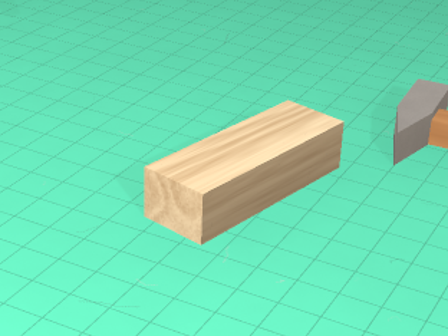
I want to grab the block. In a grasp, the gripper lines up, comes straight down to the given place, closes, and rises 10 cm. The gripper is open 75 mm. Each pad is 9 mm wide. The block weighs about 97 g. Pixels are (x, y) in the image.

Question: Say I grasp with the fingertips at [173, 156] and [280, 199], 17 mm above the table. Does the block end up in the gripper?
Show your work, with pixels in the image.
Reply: Way in: clear.
The fingers overlap it by 14 mm from their tips.
Width at the pads: 42 mm
Once gripped, the pads press on it head-on.
Weight: about 97 g
Center of mass: [247, 167], 19 mm horizontally from the middle of where it's gripped
The pads can hold that.
Answer: Yes
